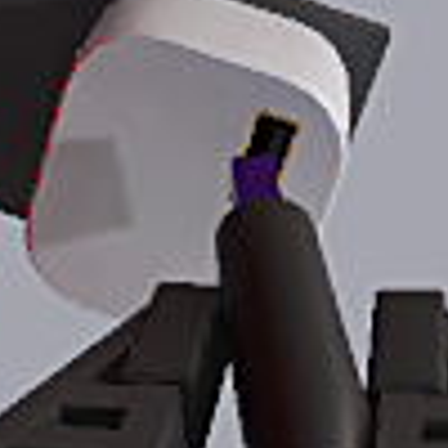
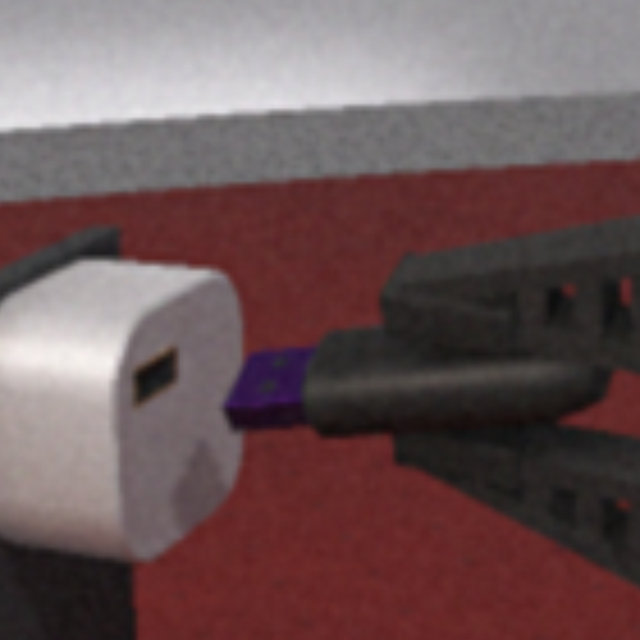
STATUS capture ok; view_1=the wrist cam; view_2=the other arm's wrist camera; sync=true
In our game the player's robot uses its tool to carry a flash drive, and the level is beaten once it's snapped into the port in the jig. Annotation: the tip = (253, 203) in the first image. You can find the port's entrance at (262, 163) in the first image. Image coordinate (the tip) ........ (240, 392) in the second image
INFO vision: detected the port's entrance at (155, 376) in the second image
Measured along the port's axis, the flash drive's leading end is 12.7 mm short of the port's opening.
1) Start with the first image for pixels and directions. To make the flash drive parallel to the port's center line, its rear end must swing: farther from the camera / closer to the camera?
closer
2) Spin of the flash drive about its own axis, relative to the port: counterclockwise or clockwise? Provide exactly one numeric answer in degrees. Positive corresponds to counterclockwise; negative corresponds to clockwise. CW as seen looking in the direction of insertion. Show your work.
Across its tip, its midline runs from (232, 204) to (273, 201)
Matched to the port, that would run from (233, 198) to (272, 207)
So it's rolled about 21° counterclockwise
So: 21
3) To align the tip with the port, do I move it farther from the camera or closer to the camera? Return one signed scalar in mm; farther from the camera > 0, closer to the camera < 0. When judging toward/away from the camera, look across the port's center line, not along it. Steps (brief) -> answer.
The first image: tip at (253, 203), port at (262, 163)
The second image: tip at (240, 392), port at (155, 376)
Let g be the gap along the axis, d the offset away from the first image's camera, and s the offset to the right in the first image
s ≈ -0.4 mm
In the first image it looks 4.5 mm out along the axis: 0.41 g + 0.91 d = 4.5
In the second image it looks 11.1 mm out along the axis: 0.9 g + 0.39 d - 0.22 s = 11.1
Solving: g = 12.5 mm, d = -0.7 mm
So: 0.7
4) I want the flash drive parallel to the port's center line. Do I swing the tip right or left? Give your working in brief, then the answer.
Tip at (253, 203)
30 mm back along its center line: (290, 368)
If it were straight, that would be at (229, 348)
The difference has a component of 63.7 px right
At about 11.18 px/mm, that's 63.7 / 11.18 = 5.7 mm
Its rear end leans asin(5.7 / 30) = 11° that way, so its tip points left
So: right
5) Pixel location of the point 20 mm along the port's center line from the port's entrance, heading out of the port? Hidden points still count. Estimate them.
(250, 240)
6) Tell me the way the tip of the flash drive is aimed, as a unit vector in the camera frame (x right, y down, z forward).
[-0.18, -0.36, 0.91]
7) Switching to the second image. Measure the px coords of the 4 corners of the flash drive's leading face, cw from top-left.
(248, 351), (259, 378), (231, 434), (219, 406)
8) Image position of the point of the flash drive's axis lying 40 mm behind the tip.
(533, 366)
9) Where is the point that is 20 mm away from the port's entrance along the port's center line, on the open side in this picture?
(294, 393)
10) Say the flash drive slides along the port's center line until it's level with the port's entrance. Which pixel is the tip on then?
(152, 381)
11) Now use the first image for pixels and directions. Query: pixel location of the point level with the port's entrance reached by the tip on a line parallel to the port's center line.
(260, 156)
